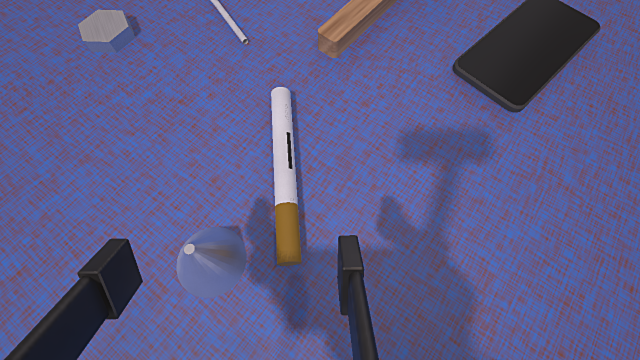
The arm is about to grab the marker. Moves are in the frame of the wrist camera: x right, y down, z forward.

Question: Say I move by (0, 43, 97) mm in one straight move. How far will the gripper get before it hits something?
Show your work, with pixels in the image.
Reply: Path of the gripper's tip: (237, 259) to (272, 284)
Height above the table: 87 mm to -19 mm
After 64 mm, a finger hits the steel cone at (189, 264).
Answer: About 64 mm
